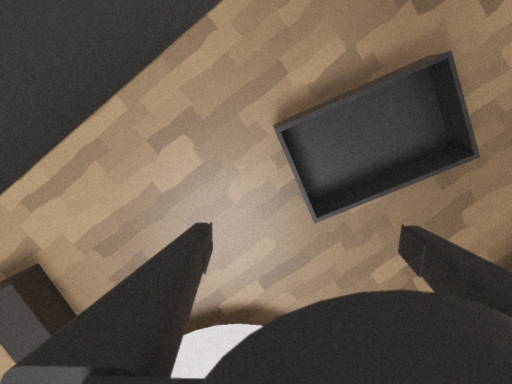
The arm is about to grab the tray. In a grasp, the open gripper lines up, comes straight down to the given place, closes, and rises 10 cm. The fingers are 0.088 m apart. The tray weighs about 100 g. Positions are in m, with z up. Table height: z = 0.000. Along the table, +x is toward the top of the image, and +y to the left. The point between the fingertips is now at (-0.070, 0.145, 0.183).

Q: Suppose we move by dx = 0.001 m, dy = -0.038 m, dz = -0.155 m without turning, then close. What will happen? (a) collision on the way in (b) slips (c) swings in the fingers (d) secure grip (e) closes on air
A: d

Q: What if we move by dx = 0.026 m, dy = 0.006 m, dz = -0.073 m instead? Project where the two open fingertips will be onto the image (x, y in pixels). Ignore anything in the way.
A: (217, 154) and (352, 156)

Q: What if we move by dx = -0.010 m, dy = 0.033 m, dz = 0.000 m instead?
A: (145, 255) and (328, 257)

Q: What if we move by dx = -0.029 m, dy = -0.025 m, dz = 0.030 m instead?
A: (264, 330) and (480, 333)

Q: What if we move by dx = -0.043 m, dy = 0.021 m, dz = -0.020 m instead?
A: (183, 291) and (339, 294)
